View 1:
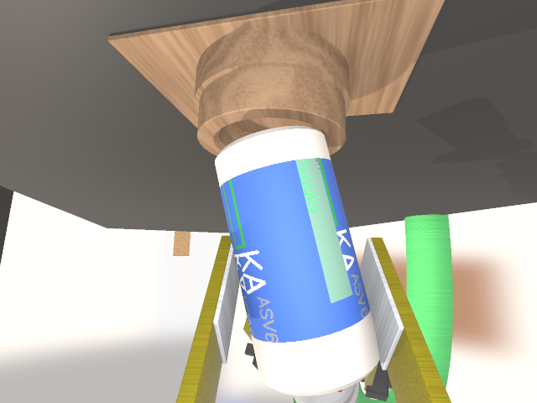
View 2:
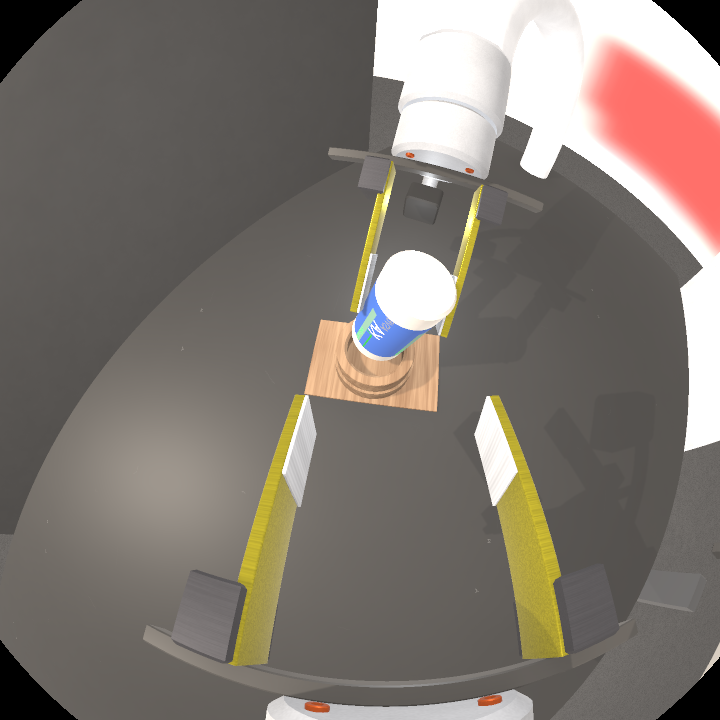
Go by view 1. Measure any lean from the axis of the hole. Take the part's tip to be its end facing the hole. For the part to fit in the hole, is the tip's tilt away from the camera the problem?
No

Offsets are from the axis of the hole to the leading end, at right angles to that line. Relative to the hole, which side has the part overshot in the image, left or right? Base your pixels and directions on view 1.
Left

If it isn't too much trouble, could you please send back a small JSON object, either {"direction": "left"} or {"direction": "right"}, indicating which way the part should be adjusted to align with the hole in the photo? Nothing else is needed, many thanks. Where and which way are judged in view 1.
{"direction": "right"}

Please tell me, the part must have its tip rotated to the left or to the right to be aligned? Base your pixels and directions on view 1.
To the right.

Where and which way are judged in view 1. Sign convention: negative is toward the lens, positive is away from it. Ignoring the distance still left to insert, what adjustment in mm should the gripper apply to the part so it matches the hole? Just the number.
9

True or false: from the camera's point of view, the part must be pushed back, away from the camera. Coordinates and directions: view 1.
True

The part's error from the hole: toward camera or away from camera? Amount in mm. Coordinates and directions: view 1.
Toward camera, 9 mm.
